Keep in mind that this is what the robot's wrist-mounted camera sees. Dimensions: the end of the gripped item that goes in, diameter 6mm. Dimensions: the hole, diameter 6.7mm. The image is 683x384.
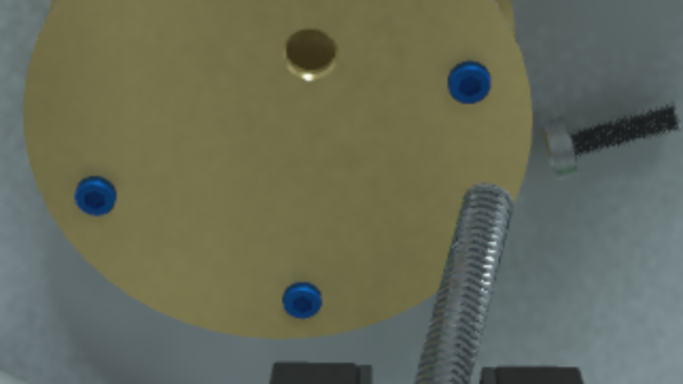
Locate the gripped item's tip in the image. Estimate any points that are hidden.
(489, 199)
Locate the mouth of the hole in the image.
(310, 54)
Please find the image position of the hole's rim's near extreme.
(308, 31)
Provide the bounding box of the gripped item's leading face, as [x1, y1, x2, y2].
[464, 182, 513, 217]
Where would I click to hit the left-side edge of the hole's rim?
(286, 56)
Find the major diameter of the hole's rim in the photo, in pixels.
49 px
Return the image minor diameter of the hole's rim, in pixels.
44 px
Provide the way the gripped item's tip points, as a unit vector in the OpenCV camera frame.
[0.25, -0.76, 0.60]
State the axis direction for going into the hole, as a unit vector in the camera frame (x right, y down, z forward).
[0.00, -0.60, 0.80]
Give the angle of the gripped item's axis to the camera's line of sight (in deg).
46°
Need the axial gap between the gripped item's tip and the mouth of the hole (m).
0.0360 m
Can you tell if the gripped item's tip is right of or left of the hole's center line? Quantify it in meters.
Right, 0.0209 m
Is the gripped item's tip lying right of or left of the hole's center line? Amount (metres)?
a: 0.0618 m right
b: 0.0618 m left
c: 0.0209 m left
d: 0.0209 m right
d
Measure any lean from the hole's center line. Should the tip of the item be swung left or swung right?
It should be swung left.
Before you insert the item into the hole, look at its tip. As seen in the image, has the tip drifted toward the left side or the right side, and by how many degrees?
The right side, 15 degrees
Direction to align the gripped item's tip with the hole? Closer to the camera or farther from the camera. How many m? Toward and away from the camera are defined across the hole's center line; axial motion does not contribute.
Closer, 0.0022 m
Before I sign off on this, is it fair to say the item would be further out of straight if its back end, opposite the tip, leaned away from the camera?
Yes
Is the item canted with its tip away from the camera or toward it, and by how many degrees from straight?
Tip toward the camera, 13°
